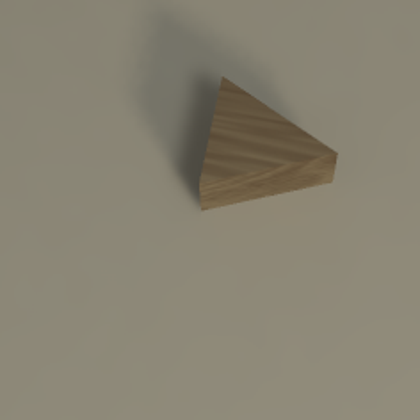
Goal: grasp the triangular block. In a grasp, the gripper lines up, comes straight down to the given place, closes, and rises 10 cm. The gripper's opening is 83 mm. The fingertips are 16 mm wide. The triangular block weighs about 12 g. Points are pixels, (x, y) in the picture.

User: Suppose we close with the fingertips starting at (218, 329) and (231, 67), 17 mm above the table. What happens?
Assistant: It's held firmly, and lifts cleanly.
